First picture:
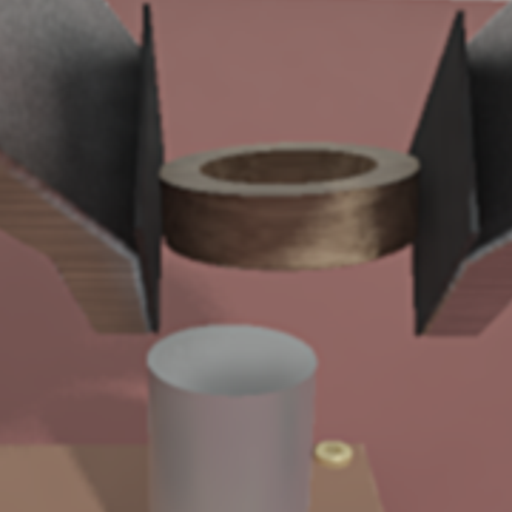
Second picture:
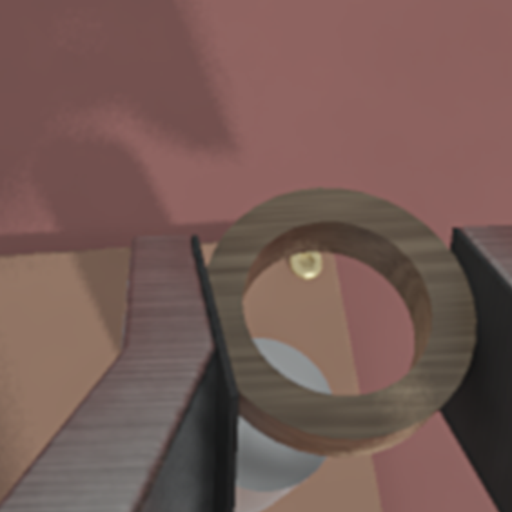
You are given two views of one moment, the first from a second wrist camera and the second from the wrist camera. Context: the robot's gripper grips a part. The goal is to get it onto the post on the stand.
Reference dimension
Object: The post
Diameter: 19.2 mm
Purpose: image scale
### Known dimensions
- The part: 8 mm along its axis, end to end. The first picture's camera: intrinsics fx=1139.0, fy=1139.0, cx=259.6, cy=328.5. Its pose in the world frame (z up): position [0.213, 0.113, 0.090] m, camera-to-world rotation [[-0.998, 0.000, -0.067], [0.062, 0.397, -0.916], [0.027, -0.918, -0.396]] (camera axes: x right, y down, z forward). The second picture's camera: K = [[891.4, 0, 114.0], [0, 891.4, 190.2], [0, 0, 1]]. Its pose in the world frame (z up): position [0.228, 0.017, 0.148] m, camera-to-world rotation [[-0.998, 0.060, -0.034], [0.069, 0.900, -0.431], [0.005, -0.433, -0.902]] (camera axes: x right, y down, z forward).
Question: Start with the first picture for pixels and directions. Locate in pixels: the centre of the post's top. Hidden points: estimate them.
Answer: [232, 358]
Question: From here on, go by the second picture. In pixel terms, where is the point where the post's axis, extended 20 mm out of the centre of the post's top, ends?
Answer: [288, 372]
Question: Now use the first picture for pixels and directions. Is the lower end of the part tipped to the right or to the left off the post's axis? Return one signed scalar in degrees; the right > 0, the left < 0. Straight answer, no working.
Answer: 3
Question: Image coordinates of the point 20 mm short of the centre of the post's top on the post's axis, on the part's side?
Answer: [235, 188]
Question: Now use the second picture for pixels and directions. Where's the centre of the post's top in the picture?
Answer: [259, 412]
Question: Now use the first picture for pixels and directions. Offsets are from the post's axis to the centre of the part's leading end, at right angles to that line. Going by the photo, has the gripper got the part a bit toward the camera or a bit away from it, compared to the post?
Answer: A bit away from the camera, 6.8 mm.
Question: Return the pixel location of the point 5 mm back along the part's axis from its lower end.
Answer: [288, 192]
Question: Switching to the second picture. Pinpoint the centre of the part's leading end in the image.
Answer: [325, 330]
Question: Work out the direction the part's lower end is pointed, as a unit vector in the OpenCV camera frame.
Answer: [0.06, 0.49, 0.87]
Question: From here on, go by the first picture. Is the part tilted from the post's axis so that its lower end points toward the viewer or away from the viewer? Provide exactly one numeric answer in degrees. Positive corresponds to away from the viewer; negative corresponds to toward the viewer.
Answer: -4
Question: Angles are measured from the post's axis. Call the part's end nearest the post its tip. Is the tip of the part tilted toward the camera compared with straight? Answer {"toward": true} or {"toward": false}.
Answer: {"toward": true}
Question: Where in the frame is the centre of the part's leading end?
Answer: [290, 235]
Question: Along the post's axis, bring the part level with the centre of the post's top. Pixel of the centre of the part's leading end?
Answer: [286, 335]
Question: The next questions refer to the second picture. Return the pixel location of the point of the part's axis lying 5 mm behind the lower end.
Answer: [332, 314]
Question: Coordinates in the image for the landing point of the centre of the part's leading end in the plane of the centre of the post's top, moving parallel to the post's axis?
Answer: [304, 358]
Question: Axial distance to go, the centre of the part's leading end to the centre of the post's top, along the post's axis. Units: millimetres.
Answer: 12.6 mm
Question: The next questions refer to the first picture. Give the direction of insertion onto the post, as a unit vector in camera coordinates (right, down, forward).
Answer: [-0.03, 0.92, 0.40]
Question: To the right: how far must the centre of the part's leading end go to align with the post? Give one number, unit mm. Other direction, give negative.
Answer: -6.2
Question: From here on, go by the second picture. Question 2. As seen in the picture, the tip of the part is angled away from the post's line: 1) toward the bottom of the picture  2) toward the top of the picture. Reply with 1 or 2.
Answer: 1
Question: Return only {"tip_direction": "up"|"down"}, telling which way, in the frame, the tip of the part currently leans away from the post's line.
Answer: {"tip_direction": "down"}
